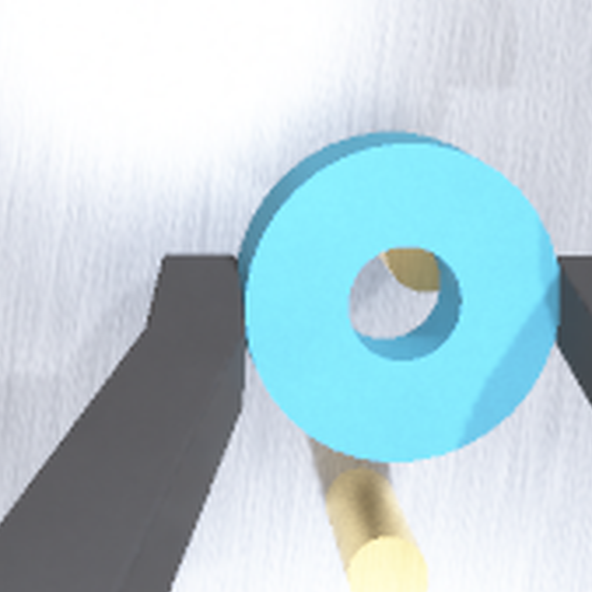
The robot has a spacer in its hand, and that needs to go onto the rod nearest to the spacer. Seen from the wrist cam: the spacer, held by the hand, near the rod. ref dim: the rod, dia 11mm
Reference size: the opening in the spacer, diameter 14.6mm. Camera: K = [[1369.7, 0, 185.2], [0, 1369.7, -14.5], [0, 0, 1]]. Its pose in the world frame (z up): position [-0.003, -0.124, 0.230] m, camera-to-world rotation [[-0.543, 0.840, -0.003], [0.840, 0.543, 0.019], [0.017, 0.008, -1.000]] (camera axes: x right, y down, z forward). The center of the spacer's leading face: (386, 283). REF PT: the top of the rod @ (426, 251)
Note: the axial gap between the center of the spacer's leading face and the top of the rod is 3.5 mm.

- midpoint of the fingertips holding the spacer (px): (393, 294)
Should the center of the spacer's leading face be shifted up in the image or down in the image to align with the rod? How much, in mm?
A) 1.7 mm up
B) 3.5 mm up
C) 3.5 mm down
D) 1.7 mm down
B
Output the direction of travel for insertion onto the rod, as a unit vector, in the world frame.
[0.00, 0.00, -1.00]
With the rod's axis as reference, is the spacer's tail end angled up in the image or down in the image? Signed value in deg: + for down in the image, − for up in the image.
3.1
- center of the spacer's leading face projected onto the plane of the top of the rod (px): (381, 278)
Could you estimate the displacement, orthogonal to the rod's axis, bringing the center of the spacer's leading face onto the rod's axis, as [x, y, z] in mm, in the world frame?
[-6.2, 3.2, 0.0]
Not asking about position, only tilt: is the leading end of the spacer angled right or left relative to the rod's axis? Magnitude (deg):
left, 5.8°
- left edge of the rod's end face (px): (386, 252)
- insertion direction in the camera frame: [-0.02, -0.01, 1.00]
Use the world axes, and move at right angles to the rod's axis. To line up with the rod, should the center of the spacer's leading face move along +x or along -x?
-x
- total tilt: 6.6°
